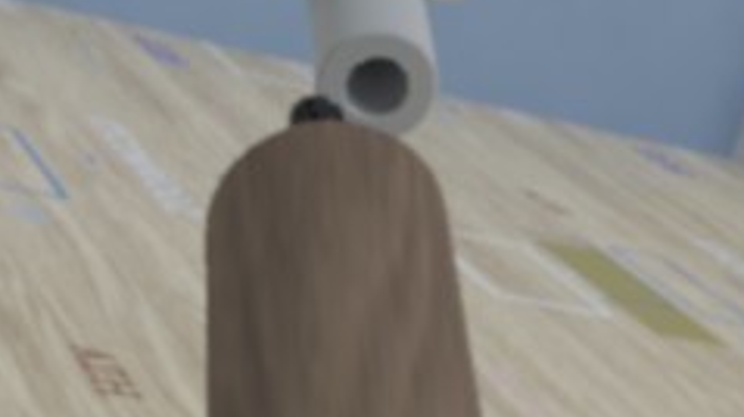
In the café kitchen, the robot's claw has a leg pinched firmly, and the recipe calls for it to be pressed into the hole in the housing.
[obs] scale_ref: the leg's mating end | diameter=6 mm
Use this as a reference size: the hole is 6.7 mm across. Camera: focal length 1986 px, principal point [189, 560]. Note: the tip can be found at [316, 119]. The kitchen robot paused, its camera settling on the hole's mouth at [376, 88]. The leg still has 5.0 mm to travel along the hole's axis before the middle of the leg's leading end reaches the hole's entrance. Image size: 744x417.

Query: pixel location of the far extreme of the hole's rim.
[379, 117]

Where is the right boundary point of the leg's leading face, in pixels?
[344, 115]

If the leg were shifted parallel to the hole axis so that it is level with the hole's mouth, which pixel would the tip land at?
[314, 97]

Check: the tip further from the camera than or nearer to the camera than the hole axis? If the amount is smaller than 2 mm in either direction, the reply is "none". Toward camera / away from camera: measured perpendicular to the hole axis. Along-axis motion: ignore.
none

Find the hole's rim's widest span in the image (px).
65 px

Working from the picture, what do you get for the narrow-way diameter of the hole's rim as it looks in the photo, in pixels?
59 px

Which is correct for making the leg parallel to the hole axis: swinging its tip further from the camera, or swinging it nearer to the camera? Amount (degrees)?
0°

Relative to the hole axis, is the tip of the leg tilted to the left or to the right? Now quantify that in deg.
0°
